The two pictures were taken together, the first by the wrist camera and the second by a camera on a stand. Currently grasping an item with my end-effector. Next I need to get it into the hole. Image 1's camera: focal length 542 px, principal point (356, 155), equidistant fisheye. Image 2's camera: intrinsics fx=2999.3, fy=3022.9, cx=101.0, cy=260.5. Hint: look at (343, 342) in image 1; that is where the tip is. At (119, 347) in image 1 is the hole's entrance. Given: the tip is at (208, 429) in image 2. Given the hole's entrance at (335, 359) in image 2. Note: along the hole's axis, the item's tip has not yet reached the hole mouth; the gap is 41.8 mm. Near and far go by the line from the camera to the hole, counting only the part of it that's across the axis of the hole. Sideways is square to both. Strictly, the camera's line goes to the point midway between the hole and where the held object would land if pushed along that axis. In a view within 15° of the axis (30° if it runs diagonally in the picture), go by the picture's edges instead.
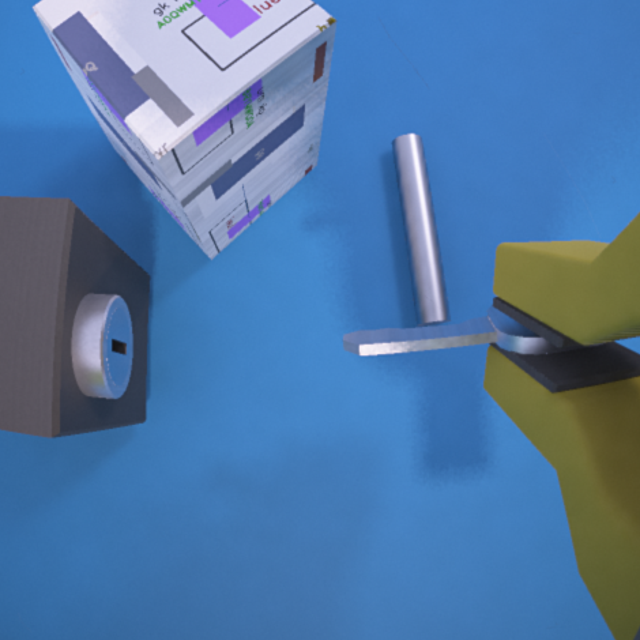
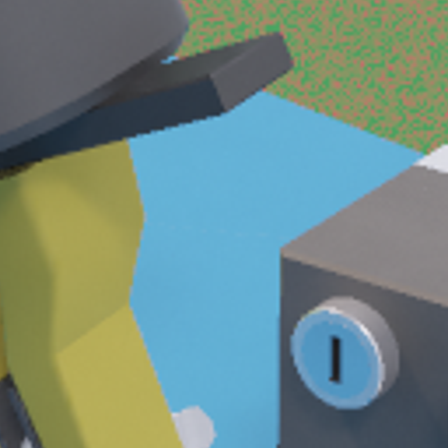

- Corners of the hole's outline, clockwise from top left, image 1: (111, 338), (126, 343), (126, 355), (111, 351)
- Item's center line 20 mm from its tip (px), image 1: (457, 332)
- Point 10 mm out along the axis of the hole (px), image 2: (305, 380)
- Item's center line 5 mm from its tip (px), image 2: (192, 435)
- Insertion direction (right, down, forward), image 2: [0.60, -0.35, 0.72]
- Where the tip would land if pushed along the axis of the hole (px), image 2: (342, 338)
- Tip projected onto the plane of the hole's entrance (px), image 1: (111, 337)
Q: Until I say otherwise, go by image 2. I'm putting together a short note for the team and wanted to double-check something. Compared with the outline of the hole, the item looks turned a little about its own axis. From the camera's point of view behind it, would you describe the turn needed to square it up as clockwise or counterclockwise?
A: Clockwise
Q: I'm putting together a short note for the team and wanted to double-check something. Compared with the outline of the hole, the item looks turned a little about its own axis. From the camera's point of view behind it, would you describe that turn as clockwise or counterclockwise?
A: Counterclockwise
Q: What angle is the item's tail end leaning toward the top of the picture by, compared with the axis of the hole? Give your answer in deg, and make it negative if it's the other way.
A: 8
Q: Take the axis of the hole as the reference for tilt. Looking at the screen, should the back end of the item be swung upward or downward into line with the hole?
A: downward
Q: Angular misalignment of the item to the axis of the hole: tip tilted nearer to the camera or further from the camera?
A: Further
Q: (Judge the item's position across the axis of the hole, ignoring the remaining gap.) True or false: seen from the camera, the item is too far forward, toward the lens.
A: True
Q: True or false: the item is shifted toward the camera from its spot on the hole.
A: True
